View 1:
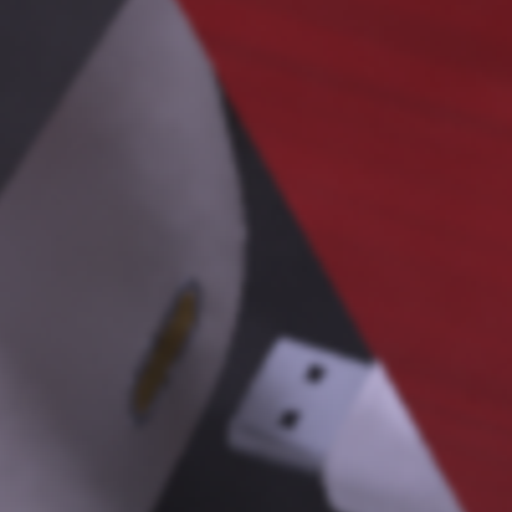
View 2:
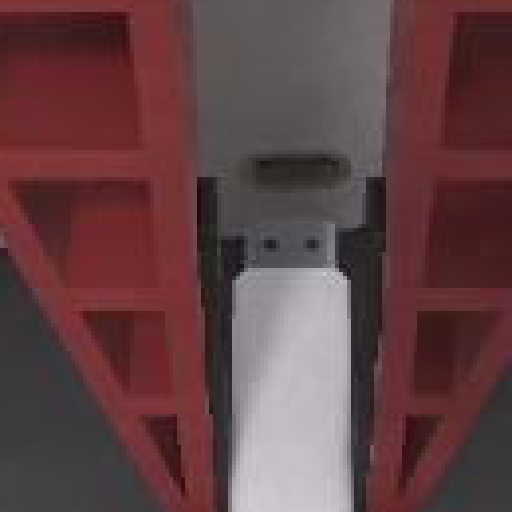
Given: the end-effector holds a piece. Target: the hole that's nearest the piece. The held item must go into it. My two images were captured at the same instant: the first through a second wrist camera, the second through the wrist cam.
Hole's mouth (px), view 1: (165, 352)
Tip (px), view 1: (255, 393)
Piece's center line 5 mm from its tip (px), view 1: (330, 417)
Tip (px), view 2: (291, 227)
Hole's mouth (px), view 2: (294, 170)
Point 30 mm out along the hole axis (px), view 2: (309, 437)
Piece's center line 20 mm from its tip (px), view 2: (291, 405)
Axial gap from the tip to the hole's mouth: 6.1 mm
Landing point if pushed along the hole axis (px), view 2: (288, 176)
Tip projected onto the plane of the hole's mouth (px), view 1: (163, 366)
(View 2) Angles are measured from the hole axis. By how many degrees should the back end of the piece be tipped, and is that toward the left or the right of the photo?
2.4°, toward the right.
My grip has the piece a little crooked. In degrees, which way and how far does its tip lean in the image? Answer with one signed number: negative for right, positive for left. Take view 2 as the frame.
-2.4°
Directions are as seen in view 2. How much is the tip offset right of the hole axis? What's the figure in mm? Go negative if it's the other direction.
-0.6
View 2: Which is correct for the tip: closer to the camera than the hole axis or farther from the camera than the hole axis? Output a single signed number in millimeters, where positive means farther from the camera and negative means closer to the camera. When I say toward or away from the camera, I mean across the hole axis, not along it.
0.6
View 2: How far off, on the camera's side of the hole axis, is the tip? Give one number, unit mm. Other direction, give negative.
-0.6
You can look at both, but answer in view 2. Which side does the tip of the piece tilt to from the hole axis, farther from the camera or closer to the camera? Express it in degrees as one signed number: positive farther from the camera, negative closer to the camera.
0.4
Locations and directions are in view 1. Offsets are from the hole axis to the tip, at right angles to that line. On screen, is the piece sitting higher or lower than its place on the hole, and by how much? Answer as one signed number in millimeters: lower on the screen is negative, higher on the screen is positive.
-0.8 mm
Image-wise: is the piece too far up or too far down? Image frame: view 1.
Too far down
